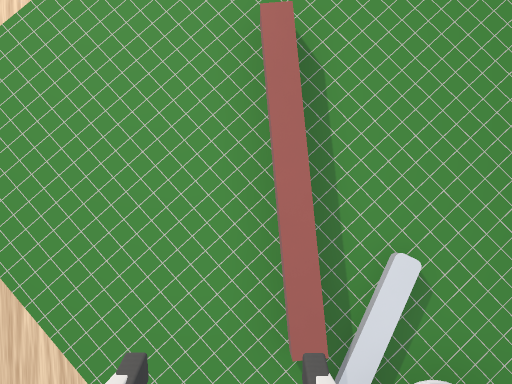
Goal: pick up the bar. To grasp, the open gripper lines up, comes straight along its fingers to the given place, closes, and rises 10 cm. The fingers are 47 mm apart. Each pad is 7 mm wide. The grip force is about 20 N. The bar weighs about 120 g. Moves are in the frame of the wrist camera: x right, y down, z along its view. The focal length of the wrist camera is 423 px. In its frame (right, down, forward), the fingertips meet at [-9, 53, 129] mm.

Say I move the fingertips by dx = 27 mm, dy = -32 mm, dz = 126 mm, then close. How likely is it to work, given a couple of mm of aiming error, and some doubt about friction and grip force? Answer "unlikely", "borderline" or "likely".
unlikely

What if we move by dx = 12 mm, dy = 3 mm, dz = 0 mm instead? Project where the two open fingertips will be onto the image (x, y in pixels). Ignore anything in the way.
[188, 376] and [342, 376]

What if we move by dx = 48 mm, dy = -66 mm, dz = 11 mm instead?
[301, 154] and [443, 154]

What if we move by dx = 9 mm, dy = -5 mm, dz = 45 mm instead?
[197, 309] and [311, 309]
